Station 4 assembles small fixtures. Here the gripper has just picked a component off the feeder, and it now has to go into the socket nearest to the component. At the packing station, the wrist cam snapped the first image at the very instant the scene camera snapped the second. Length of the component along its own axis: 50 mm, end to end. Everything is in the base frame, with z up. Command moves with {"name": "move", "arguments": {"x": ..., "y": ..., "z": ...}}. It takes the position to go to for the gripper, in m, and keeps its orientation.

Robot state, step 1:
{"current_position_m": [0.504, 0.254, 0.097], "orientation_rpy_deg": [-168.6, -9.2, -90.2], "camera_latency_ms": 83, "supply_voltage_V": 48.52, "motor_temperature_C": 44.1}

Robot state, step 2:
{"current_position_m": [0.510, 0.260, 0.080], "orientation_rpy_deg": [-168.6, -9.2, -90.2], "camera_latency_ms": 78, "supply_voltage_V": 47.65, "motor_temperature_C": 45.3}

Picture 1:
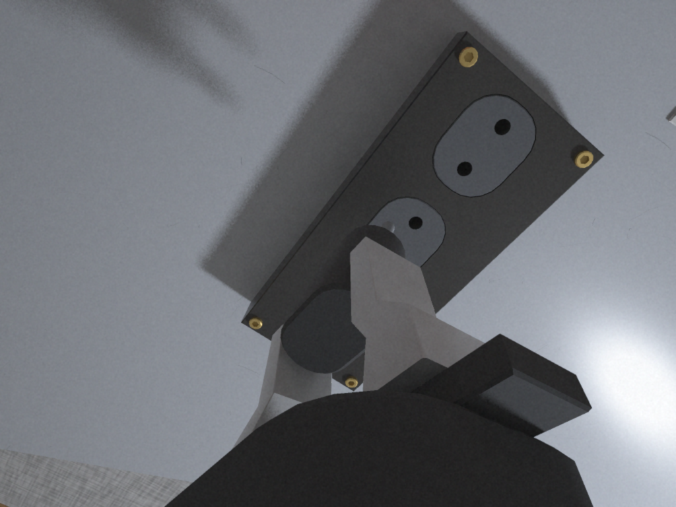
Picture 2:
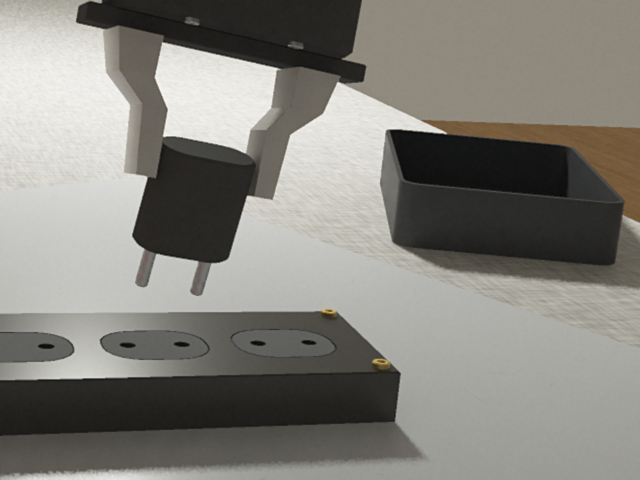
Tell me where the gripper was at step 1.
[0.504, 0.254, 0.097]
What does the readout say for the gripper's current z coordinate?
0.080
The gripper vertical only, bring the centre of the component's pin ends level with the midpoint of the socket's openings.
{"name": "move", "arguments": {"x": 0.510, "y": 0.260, "z": 0.055}}
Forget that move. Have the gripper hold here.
{"name": "move", "arguments": {"x": 0.510, "y": 0.260, "z": 0.080}}
